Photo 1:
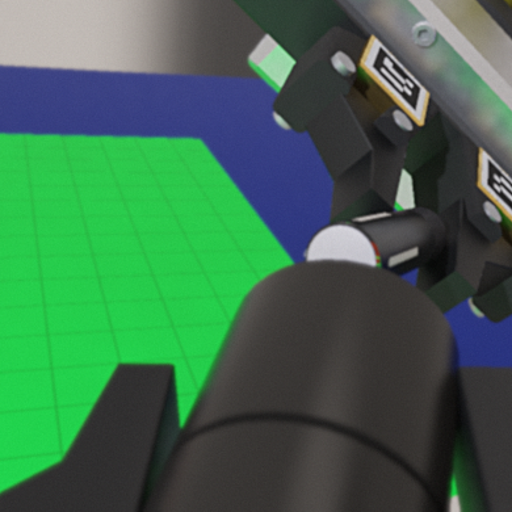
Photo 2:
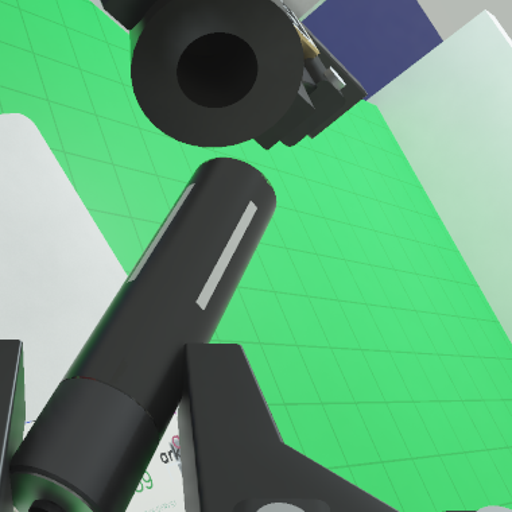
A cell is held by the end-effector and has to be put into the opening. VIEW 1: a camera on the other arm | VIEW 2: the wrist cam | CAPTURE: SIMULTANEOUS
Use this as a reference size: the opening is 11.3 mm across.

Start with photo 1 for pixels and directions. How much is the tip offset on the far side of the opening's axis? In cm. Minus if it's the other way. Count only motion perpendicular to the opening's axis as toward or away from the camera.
0.5
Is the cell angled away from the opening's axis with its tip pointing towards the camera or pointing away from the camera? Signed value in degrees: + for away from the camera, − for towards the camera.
-23
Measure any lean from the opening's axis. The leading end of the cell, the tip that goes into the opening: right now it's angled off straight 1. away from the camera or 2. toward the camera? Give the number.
2
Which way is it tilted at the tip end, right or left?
left
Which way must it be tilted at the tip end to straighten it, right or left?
right
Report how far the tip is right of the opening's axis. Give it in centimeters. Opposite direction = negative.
-0.3
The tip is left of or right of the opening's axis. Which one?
Left
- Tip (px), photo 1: (340, 261)
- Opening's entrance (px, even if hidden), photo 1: (342, 356)
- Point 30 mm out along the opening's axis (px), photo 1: (379, 213)
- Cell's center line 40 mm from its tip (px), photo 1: (413, 237)
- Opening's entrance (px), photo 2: (217, 71)
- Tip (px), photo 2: (234, 191)
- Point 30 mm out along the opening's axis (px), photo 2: (245, 178)
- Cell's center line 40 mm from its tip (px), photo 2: (76, 470)
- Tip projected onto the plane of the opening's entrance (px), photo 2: (215, 108)
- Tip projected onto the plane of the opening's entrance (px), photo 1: (304, 380)
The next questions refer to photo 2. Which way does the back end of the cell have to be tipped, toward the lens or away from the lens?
Toward the lens
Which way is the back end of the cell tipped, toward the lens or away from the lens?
Away from the lens
